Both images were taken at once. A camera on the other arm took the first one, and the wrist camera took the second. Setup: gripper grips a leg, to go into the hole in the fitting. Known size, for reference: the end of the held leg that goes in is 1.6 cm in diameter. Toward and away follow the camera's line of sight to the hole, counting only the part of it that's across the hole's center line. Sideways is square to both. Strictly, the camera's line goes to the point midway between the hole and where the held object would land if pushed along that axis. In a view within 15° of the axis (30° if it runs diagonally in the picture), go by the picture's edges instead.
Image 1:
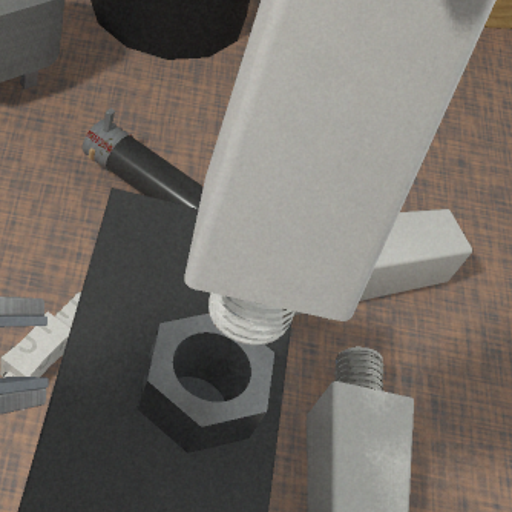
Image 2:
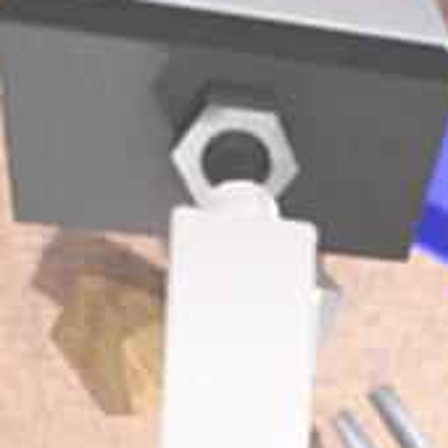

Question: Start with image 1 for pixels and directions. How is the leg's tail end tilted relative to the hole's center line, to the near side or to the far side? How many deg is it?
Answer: 2° to the far side
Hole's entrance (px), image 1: [212, 366]
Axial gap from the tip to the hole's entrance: 22.3 mm
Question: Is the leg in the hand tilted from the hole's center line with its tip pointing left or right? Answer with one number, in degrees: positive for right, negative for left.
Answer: 4
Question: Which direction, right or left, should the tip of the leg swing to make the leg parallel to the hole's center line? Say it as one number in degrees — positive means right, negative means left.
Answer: -4
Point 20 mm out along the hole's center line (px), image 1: [237, 314]
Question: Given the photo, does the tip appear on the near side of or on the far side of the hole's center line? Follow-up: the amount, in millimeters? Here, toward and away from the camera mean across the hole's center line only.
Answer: 0.0 mm
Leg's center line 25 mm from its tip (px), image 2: [237, 289]
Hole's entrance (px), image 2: [236, 163]
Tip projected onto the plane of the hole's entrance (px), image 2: [238, 156]
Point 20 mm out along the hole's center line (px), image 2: [237, 212]
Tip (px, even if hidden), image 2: [240, 211]
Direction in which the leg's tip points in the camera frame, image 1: [-0.05, 0.56, 0.83]
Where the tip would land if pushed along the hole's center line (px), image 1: [219, 370]
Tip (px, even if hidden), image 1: [248, 312]
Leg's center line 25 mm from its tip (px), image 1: [282, 221]
